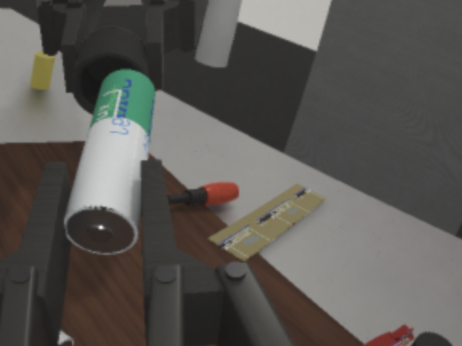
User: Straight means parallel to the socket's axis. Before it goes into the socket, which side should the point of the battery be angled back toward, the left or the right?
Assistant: It should be angled back toward the left.
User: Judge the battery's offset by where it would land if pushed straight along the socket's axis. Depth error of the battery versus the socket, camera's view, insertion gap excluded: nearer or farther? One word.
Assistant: nearer
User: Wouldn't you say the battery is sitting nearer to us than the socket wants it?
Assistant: Yes
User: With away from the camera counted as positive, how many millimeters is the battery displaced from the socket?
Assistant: -1.7 mm
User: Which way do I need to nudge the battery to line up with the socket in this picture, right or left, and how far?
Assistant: Left, 7.3 mm
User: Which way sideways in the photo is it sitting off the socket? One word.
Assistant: right
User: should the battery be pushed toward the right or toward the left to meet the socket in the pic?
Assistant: toward the left
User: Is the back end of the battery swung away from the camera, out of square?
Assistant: Yes
